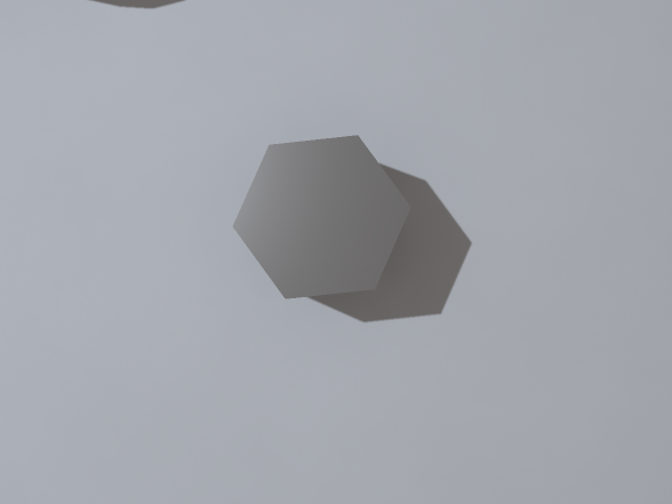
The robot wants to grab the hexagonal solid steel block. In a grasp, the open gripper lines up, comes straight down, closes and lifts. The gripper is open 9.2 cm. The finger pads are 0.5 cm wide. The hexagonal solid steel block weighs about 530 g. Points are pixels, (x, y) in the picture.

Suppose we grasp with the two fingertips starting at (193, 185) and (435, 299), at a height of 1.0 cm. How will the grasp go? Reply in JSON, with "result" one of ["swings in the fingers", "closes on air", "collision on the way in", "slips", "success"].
{"result": "success"}
